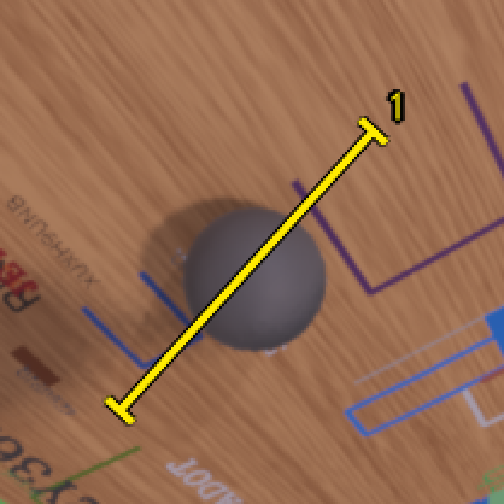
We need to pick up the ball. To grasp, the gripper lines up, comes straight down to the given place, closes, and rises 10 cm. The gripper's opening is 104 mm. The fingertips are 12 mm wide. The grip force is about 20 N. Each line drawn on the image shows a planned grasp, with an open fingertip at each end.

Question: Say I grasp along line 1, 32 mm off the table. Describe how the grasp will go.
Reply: It slips out of the fingers as they lift.
